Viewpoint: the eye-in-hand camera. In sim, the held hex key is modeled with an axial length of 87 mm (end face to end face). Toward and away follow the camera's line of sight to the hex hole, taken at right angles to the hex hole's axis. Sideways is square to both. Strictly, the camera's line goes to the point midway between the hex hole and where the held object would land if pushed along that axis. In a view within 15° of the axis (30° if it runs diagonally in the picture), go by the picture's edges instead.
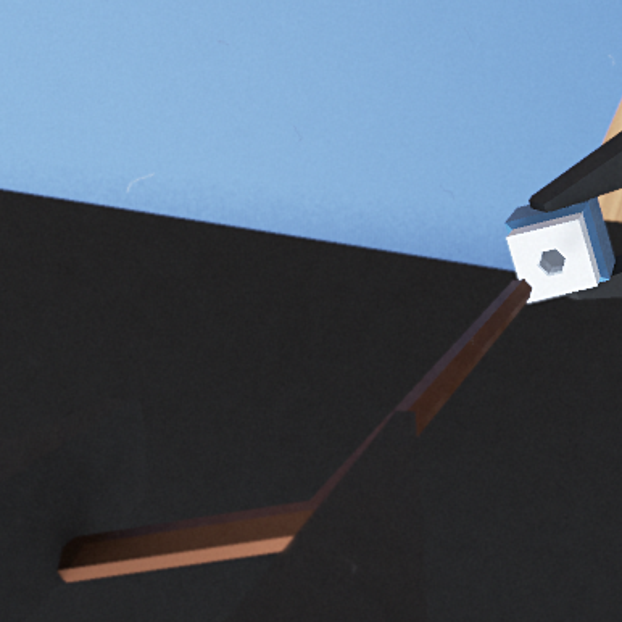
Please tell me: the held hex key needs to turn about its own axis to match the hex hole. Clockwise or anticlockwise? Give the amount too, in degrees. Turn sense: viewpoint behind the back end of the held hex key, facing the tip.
Anticlockwise, 2°
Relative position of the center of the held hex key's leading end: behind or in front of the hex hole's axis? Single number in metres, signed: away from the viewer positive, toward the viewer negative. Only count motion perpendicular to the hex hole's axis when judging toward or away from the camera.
+0.004
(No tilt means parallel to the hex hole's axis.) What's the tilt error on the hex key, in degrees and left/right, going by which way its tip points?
4° right
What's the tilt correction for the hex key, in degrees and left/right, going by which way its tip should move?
4° left
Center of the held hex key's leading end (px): (521, 289)
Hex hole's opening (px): (552, 261)
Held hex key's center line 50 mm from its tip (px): (431, 393)
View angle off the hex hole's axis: 17°
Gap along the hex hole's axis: 0.013 m
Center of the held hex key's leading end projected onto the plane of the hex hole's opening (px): (532, 270)
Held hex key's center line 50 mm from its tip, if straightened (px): (459, 397)
